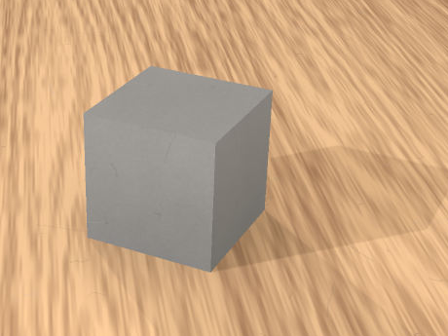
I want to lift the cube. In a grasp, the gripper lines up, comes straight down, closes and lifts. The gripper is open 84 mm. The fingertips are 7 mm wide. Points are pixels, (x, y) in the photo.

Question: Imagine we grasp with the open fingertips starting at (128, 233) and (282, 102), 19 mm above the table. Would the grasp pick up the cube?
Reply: Yes.
